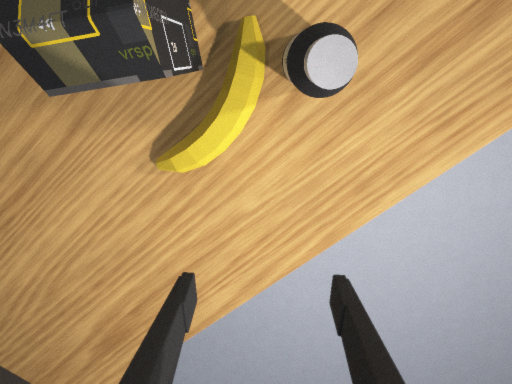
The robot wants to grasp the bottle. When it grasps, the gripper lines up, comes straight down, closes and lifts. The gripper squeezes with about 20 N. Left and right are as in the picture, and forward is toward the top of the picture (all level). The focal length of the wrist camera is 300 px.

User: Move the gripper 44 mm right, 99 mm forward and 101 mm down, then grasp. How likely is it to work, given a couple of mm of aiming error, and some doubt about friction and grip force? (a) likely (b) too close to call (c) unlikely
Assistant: b

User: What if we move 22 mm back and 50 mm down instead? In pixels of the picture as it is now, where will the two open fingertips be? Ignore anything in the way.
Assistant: (216, 257) and (310, 259)

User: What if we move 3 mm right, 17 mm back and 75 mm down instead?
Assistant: (225, 229) and (309, 230)

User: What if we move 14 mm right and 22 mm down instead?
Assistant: (233, 256) and (350, 258)
